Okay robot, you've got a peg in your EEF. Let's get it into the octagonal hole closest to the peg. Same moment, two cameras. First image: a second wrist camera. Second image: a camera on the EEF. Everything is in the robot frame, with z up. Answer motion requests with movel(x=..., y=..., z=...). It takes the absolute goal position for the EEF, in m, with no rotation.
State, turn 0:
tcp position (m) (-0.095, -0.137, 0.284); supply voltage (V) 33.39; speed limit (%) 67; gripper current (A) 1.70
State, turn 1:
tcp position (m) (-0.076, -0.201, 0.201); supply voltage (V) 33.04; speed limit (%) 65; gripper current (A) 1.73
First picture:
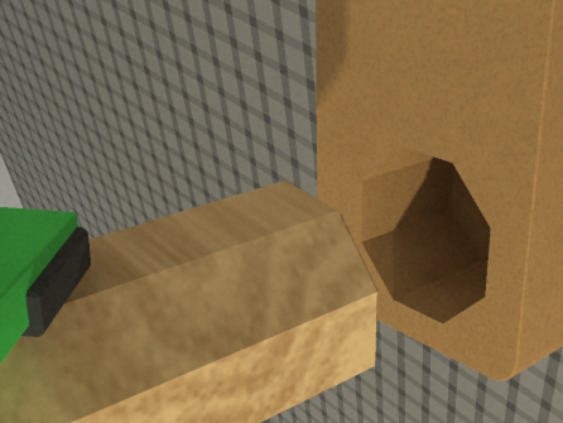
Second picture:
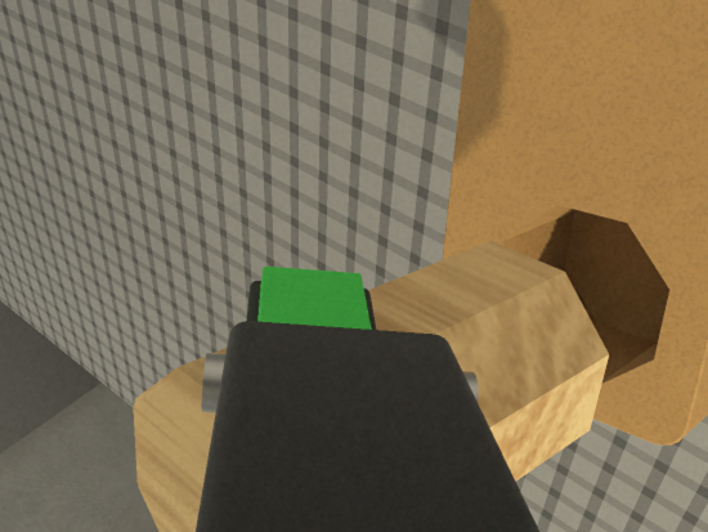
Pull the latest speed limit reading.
65%
